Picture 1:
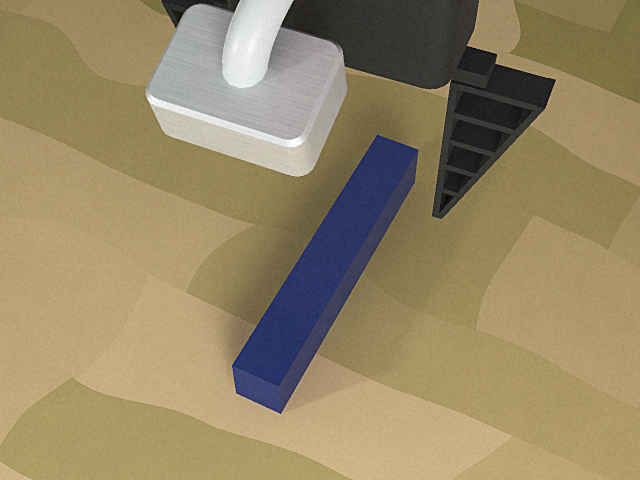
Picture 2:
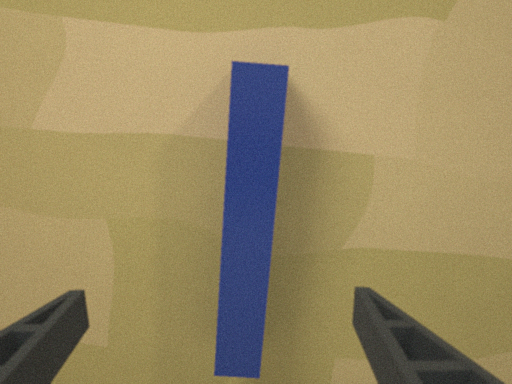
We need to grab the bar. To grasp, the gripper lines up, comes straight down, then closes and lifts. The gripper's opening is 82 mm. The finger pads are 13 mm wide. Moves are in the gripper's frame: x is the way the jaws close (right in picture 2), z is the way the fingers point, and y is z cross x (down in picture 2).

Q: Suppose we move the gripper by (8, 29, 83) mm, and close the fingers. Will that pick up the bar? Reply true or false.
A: true

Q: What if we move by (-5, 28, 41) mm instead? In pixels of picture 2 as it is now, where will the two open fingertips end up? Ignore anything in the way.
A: (124, 311) and (311, 309)

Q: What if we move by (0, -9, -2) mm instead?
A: (79, 285) and (357, 282)

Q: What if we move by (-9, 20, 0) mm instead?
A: (68, 364) and (322, 360)

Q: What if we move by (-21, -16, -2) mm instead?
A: (4, 264) and (287, 262)

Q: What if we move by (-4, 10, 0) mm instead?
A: (78, 335) and (338, 332)

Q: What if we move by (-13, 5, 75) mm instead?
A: (126, 233) and (287, 232)

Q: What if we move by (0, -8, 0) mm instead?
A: (84, 285) and (354, 282)
